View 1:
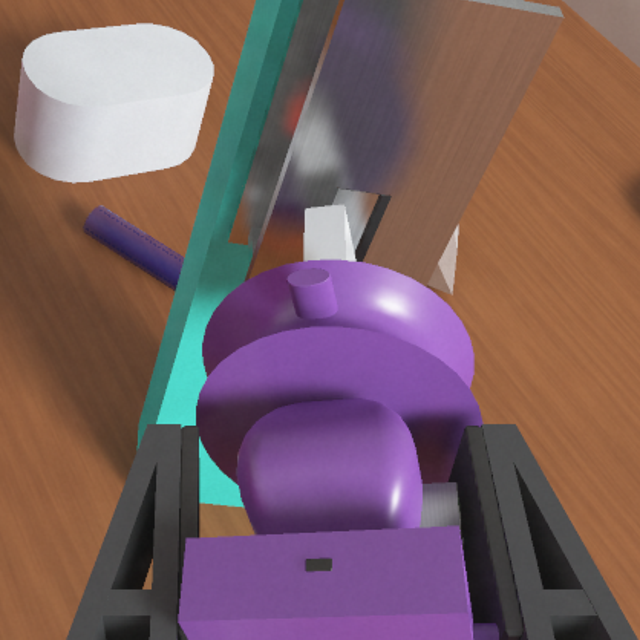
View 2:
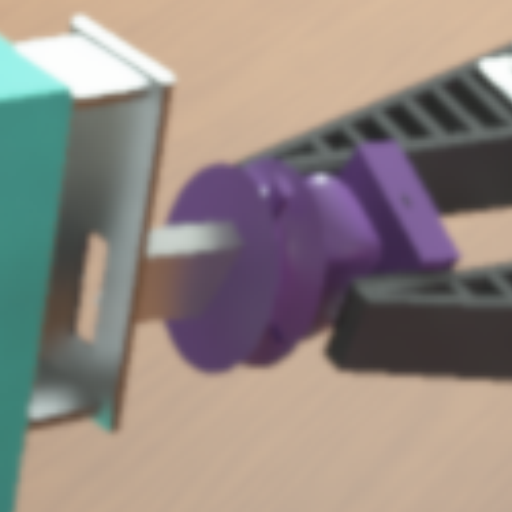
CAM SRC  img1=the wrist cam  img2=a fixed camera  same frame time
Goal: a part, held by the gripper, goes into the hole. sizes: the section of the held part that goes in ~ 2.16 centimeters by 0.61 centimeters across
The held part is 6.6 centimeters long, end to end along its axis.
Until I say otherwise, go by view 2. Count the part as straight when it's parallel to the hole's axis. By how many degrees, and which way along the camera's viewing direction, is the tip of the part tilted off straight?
3° away from the camera

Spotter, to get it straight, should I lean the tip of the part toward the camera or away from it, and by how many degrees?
Toward the camera, 3°

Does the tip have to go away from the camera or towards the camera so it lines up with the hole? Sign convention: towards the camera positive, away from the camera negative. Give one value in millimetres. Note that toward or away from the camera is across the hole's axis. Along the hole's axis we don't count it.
-3

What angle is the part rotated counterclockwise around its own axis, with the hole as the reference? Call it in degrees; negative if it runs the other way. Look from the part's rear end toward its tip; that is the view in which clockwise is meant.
25

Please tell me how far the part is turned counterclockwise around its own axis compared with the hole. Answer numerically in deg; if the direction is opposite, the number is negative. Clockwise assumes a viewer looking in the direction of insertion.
25

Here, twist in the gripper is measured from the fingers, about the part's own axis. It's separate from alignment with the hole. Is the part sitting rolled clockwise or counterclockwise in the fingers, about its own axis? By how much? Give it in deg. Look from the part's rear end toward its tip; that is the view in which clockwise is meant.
13 deg counterclockwise

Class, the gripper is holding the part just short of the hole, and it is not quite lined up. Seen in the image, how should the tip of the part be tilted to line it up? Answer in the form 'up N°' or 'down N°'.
down 4°

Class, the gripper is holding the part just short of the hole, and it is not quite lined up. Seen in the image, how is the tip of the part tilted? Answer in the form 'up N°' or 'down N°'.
up 4°

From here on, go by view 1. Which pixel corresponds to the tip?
(335, 251)

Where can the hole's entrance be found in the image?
(340, 246)

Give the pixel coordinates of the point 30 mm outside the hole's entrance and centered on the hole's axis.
(361, 398)

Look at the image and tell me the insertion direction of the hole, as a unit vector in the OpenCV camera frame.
[-0.01, -0.67, 0.74]

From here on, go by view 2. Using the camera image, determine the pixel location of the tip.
(119, 279)

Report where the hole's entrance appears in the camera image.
(98, 287)

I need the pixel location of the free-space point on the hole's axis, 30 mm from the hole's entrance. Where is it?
(221, 263)

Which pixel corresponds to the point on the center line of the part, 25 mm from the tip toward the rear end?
(226, 268)

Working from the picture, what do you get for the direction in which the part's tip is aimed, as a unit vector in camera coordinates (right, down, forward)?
[-0.86, 0.15, -0.49]

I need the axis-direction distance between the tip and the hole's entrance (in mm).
3

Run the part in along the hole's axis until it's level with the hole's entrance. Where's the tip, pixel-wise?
(105, 282)

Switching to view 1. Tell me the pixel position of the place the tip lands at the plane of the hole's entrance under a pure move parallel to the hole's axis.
(333, 236)
